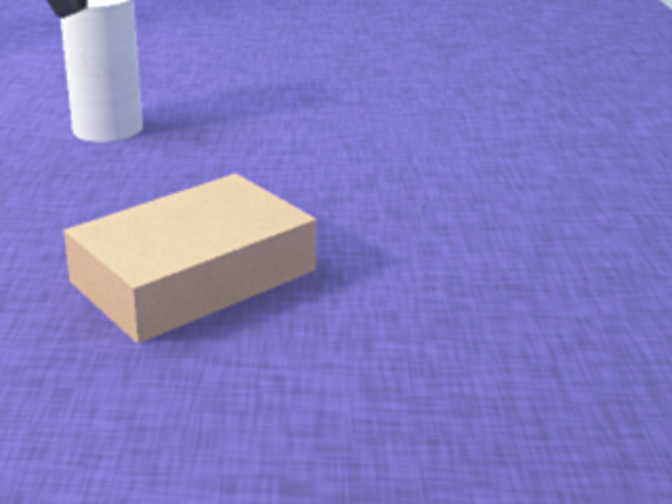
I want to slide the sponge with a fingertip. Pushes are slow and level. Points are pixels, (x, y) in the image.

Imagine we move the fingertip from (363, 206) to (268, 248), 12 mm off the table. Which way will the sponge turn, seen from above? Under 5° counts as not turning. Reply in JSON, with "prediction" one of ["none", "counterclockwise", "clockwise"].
{"prediction": "clockwise"}
